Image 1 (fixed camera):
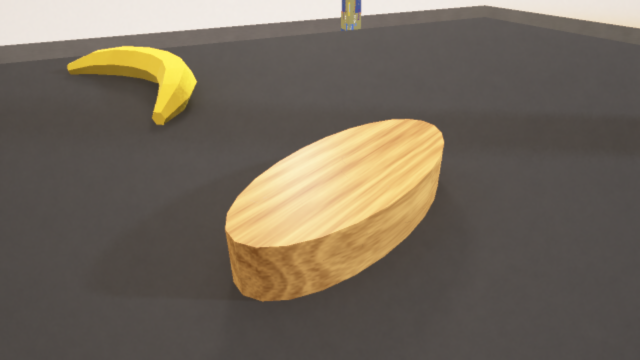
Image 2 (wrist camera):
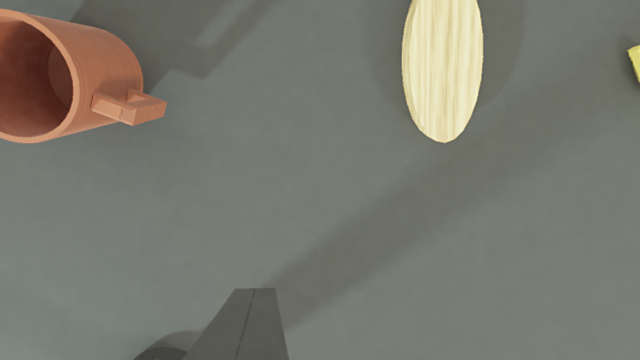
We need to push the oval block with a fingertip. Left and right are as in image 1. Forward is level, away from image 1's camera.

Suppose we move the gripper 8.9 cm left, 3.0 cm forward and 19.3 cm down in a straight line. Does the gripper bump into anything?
No.
